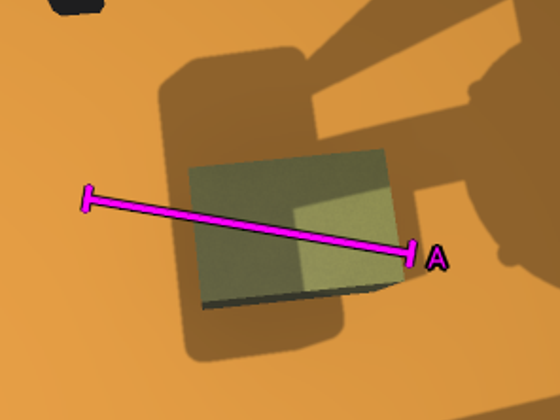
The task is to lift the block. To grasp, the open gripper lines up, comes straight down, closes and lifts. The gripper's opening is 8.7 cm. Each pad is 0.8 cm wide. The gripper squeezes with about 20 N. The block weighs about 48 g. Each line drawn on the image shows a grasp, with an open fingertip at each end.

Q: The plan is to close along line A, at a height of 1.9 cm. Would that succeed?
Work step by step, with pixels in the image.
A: Open fingertips: (87, 198) and (411, 253)
Way in: clear.
The fingers overlap it by 1.3 cm from their tips.
Width at the pads: 5.1 cm
Once gripped, the pads press on it about 10° from head-on.
Weight: about 48 g
Center of mass: (287, 234), 0.1 cm horizontally from the middle of where it's gripped
The pads can hold that.
Answer: Yes.
